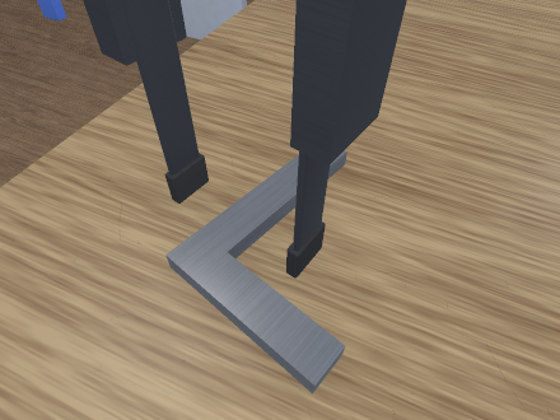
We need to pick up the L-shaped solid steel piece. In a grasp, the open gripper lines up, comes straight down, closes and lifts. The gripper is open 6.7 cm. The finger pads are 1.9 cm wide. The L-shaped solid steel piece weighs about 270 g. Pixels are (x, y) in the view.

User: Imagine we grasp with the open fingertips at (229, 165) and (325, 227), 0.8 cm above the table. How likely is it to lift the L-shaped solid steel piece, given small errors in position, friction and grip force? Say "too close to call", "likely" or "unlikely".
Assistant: too close to call
